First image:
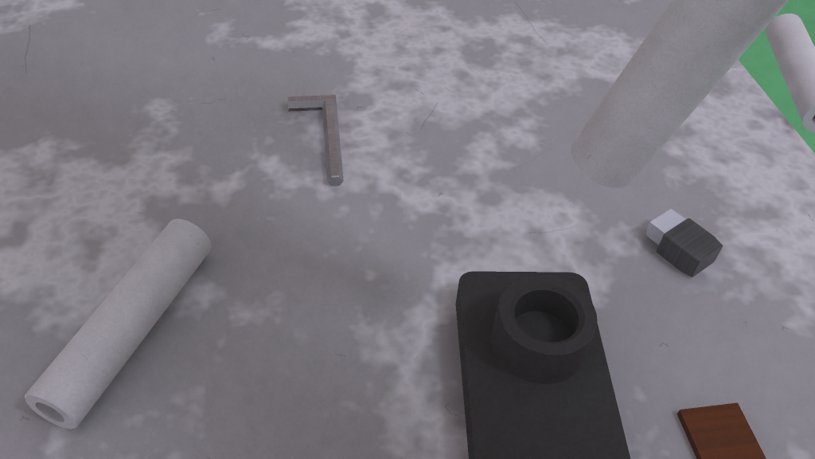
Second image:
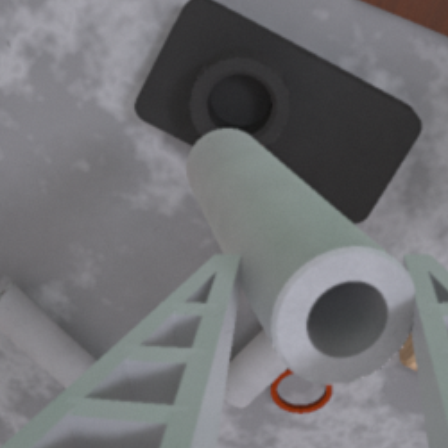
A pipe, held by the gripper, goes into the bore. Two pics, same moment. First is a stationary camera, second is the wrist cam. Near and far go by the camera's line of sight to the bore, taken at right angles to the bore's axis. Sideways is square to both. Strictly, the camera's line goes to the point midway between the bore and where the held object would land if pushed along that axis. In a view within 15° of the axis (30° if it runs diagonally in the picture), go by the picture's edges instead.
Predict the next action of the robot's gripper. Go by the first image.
Tilt the pipe's back end 15° to the left and 3° further from the camera, pivoting on its leading end. Shift the pipe 2.9 mm to the left and 3.8 mm nearer to the camera. Then slide it straight in.
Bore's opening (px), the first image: (547, 312)
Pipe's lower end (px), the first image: (604, 159)
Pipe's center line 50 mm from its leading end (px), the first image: (692, 45)
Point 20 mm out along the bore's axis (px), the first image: (557, 281)
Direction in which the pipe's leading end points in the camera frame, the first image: [-0.27, 0.54, 0.79]
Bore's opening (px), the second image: (239, 107)
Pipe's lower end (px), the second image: (226, 168)
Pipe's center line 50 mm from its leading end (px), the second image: (267, 220)
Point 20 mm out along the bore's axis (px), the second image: (236, 121)
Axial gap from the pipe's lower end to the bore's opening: 80.8 mm
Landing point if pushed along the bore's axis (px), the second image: (238, 95)
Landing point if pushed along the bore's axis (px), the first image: (556, 307)
